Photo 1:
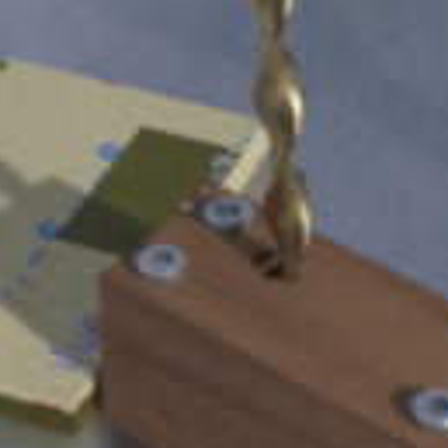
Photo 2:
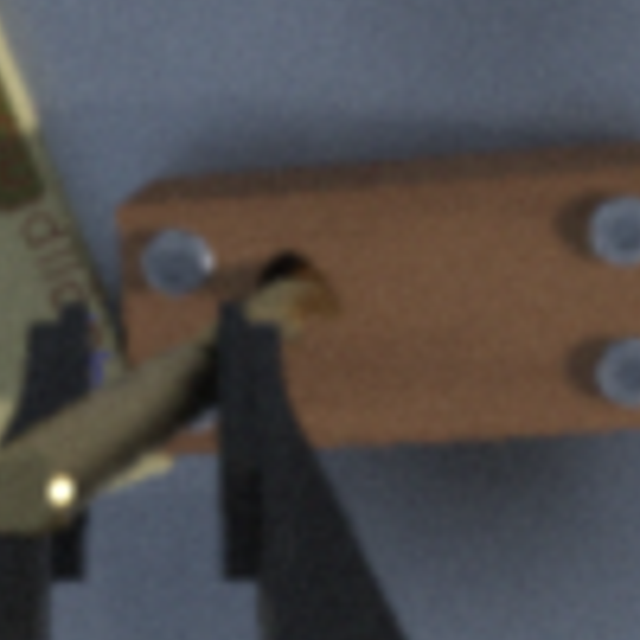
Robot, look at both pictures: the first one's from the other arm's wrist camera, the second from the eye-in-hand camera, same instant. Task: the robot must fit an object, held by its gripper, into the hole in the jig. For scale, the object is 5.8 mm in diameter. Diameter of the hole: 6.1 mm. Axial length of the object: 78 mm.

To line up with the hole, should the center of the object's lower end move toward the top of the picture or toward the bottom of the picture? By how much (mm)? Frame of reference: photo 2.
Up, 1 mm
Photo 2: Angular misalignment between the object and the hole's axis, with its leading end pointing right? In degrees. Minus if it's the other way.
+9
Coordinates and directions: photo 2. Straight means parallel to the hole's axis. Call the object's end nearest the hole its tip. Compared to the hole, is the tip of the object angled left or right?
Right.
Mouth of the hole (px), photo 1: (277, 264)
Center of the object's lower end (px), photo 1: (292, 270)
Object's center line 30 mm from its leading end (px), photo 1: (273, 37)
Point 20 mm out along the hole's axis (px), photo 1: (284, 124)
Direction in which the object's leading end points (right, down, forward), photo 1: [0.10, 0.74, 0.67]
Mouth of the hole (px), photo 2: (288, 283)
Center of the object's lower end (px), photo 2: (320, 292)
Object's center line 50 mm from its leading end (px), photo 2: (158, 401)
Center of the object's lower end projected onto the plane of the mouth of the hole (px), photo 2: (320, 291)
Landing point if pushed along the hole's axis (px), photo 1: (292, 277)
